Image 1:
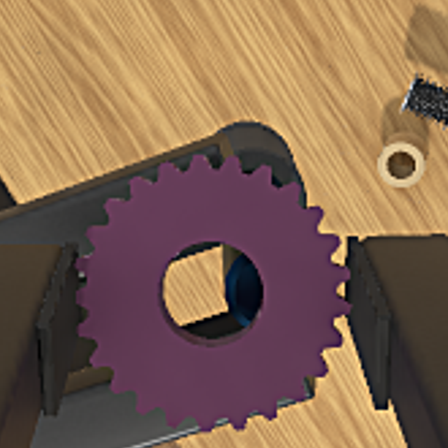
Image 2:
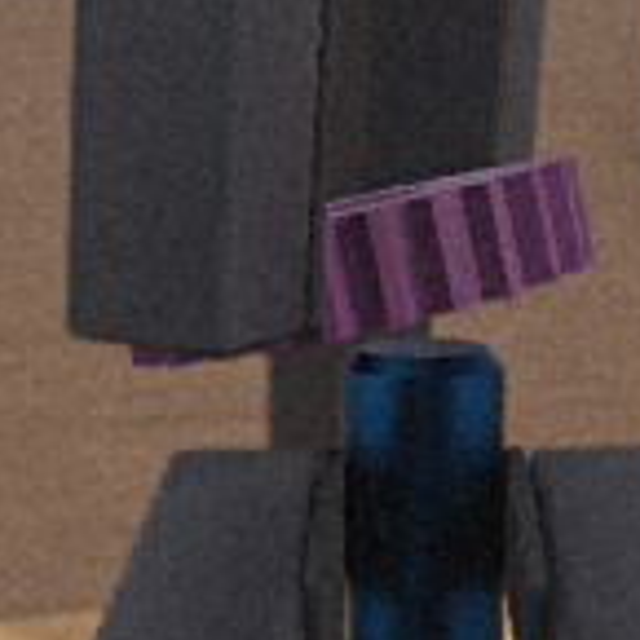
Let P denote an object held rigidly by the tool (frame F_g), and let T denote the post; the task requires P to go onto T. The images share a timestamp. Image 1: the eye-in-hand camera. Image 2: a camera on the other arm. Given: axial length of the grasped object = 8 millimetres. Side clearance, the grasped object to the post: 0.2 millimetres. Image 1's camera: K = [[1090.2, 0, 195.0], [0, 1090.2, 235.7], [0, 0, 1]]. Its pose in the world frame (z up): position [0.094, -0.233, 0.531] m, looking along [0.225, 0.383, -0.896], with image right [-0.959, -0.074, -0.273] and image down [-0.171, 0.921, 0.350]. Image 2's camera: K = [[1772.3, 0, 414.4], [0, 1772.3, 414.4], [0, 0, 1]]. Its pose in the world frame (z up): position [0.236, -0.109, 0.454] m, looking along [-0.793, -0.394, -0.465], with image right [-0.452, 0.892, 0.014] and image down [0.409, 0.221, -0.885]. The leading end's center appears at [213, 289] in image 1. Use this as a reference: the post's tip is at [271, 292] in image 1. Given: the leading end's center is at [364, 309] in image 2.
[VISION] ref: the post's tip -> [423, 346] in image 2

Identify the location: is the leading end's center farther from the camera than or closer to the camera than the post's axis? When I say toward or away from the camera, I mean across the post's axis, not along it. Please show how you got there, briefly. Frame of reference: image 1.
Image 1: leading end at [213, 289], post at [271, 292]
Image 2: leading end at [364, 309], post at [423, 346]
Let g be the gap along the axis, d the offset away from image 1's camera, and s the offset to the right in image 1
s ≈ -8.0 mm
In image 1 it looks -2.0 mm out along the axis: 0.3 g + 0.95 d + 0.08 s = -2.0
In image 2 it looks 3.0 mm out along the axis: 0.99 g - 0.04 d + 0.14 s = 3.0
Solving: g = 4.1 mm, d = -2.7 mm
Answer: Closer
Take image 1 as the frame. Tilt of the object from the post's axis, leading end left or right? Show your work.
Leading end at [213, 289]
10 mm back along its center line: [210, 295]
If it were straight, that would be at [214, 311]
The difference has a component of 2.1 px left
At about 7.68 px/mm, that's 2.1 / 7.68 = 0.3 mm
Its back end leans asin(0.3 / 10) = 2° that way, so its leading end points right
Answer: Right
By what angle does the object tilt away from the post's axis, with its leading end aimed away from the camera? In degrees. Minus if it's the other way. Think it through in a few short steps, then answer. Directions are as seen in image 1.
If it were straight, the object would be seen about 17° from end-on
It's seen about 5° from end-on
Its back end leans 17 - 5 = 12° closer to the camera, so its leading end points farther from the camera
Answer: 12
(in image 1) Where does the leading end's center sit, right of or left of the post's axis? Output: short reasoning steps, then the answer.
Leading end at [213, 289], post at [271, 292]
Gap along the axis ≈ 4.1 mm
Pushed straight on, it lands at [213, 281]
Its miss has a component of 56.3 px left
Scale that way ≈ 7.0 px/mm
Offset = 56.3 / 7.0 = 8.0 mm
Answer: Left
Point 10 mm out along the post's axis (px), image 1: [275, 314]
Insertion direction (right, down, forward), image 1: [0.01, -0.24, 0.97]
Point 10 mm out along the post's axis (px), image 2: [422, 225]
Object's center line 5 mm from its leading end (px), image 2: [350, 246]
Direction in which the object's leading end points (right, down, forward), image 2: [0.22, 0.96, 0.16]
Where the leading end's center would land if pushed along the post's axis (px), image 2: [365, 360]
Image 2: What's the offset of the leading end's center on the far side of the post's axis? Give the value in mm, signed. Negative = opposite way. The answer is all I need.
-7.1
